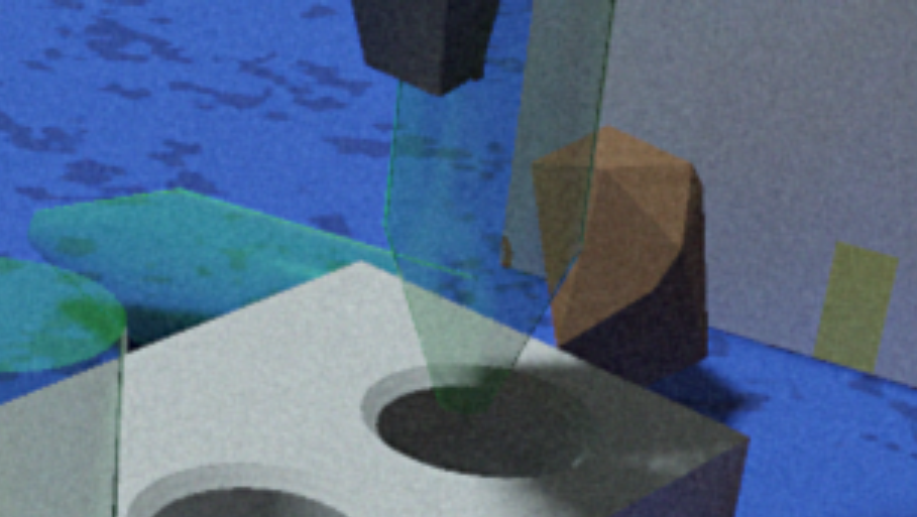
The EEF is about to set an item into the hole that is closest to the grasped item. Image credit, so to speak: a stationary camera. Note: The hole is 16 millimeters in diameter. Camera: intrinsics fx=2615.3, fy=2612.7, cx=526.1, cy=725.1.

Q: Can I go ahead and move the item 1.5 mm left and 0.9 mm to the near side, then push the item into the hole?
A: No. That move goes the wrong way. Tilt the item's top 8 degrees to the near side, pivoting on its bottom. Move the item 1.5 mm right and 0.9 mm to the near side. Then guide it straight in.

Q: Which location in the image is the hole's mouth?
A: (480, 418)

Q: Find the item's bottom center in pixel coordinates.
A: (462, 406)

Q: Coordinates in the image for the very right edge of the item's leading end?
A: (487, 409)

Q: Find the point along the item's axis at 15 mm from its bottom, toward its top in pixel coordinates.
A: (485, 216)

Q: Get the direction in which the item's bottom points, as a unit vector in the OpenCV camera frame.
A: [-0.12, 0.90, 0.43]

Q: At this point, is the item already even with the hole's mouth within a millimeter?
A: yes

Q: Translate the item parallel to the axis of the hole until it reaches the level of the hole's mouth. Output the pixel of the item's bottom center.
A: (462, 411)

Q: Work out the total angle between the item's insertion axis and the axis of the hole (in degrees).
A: 8 degrees
